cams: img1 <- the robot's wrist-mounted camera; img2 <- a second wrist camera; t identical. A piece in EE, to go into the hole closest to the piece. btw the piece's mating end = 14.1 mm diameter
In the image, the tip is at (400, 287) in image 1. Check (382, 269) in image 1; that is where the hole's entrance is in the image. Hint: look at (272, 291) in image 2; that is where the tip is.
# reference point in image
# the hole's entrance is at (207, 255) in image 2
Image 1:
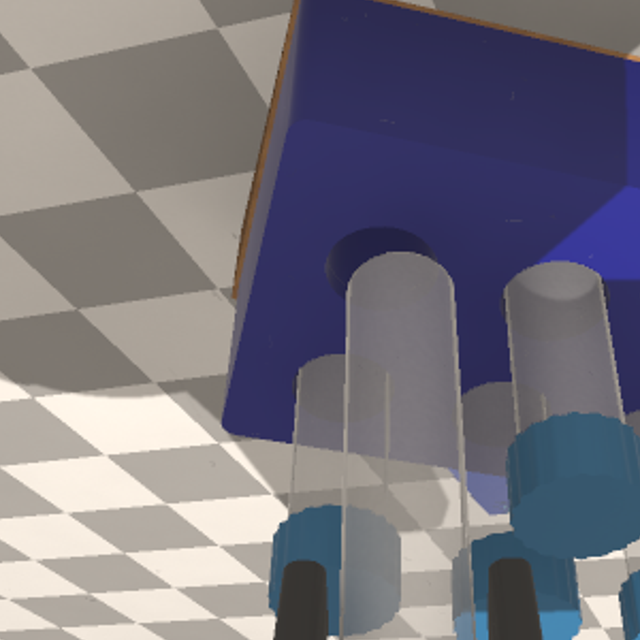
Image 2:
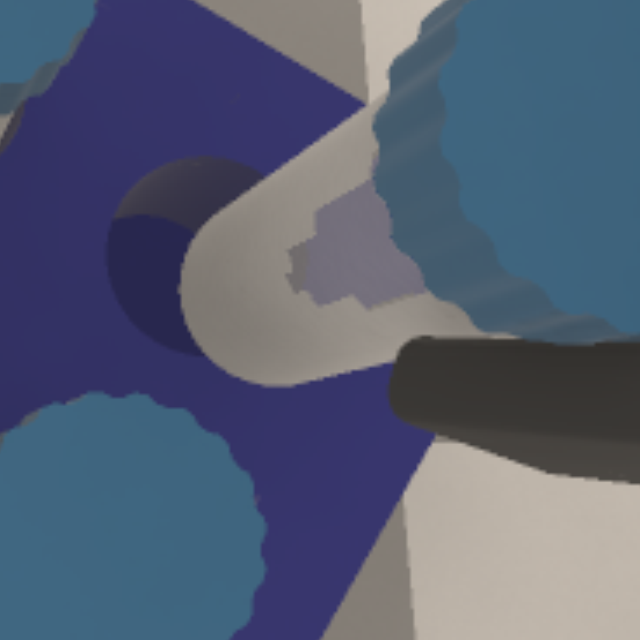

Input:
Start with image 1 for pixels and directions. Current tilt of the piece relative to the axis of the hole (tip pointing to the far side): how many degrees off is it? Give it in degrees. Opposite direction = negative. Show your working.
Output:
If it were straight, the piece would be seen about 43° from end-on
It's seen about 43° from end-on
Its tail end leans 43 - 43 = 0°
Answer: 0
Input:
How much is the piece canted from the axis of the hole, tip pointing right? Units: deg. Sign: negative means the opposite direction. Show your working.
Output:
Tip at (400, 287)
50 mm back along its center line: (407, 616)
If it were straight, that would be at (401, 615)
The difference has a component of 5.8 px right
At about 9.59 px/mm, that's 5.8 / 9.59 = 0.6 mm
Its tail end leans asin(0.6 / 50) = 1° that way, so its tip points left
Answer: -1
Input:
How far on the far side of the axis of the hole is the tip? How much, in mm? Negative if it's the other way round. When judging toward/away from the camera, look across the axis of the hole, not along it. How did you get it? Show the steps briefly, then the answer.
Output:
Image 1: tip at (400, 287), hole at (382, 269)
Image 2: tip at (272, 291), hole at (207, 255)
Let g be the gap along the axis, d the offset away from image 1's camera, and s the offset to the right in image 1
s ≈ 2.5 mm
In image 1 it looks 2.3 mm out along the axis: 0.67 g + 0.74 d - 0.01 s = 2.3
In image 2 it looks 2.5 mm out along the axis: 0.23 g - 0.61 d - 0.76 s = 2.5
Solving: g = 8.1 mm, d = -4.2 mm
Answer: -4.2
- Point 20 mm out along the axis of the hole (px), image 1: (380, 375)
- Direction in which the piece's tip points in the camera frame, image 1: [-0.03, -0.73, 0.69]
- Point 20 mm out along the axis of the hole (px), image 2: (264, 217)
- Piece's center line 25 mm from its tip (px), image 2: (363, 249)
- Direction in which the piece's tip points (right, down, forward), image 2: [-0.06, 0.10, 0.99]
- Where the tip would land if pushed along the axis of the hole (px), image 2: (249, 303)
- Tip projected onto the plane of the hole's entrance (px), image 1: (400, 247)
